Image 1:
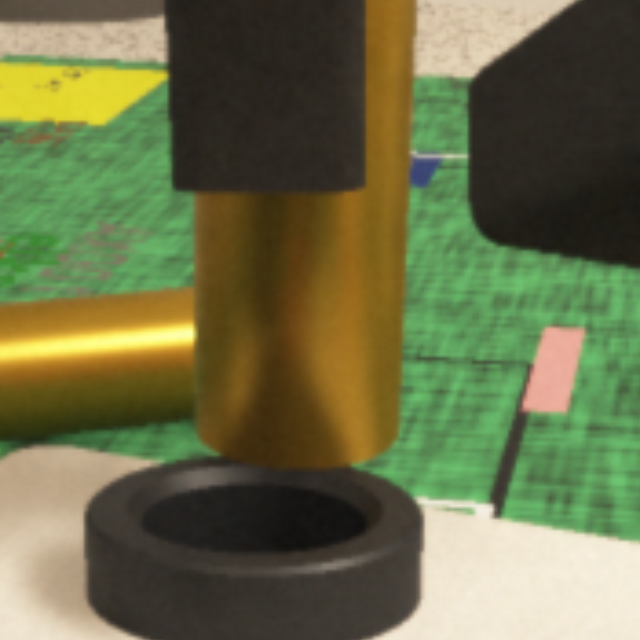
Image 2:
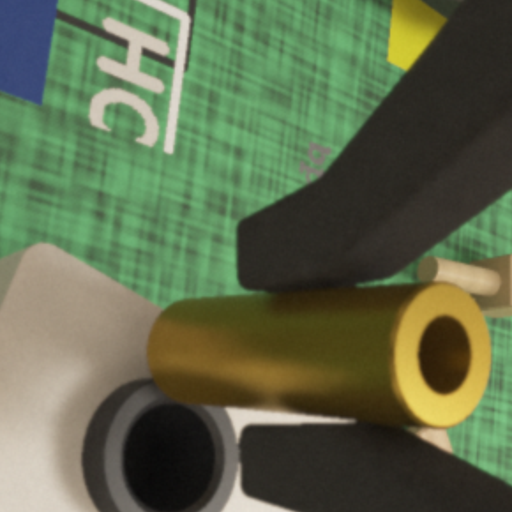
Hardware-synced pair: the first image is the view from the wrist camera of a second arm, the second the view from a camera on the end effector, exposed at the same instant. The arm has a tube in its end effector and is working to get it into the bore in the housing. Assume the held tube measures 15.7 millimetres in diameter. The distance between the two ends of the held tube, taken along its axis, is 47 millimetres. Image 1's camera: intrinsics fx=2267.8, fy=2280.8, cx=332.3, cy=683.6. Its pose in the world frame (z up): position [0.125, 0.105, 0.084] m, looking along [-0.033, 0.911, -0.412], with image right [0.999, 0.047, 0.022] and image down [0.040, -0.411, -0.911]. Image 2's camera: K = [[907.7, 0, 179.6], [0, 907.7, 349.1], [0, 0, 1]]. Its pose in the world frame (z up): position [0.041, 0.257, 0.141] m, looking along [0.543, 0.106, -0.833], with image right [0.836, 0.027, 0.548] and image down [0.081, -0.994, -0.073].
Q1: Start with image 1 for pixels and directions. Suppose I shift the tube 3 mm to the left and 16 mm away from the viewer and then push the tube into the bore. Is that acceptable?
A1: No. That move goes the wrong way. Tilt the tube's rear end 5° away from the viewer, pivoting on its tip. Move the tube 3 mm to the left and 16 mm toward the viewer. Then push it straight in.
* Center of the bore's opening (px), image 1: (254, 507)
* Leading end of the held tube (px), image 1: (297, 428)
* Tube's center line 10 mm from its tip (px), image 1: (299, 303)
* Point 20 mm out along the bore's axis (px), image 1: (257, 224)
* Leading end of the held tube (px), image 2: (192, 350)
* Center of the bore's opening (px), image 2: (174, 458)
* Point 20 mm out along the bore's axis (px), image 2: (260, 462)
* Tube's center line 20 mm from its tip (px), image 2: (278, 352)
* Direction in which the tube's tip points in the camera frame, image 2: [-0.55, -0.01, 0.84]
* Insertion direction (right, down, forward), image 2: [-0.55, 0.07, 0.83]
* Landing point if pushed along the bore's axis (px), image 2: (189, 351)
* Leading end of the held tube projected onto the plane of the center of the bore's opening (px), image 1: (297, 438)
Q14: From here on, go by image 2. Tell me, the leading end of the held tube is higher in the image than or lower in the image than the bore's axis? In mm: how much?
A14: 16 mm higher
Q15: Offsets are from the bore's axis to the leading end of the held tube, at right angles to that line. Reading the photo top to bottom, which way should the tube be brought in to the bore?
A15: Toward the bottom
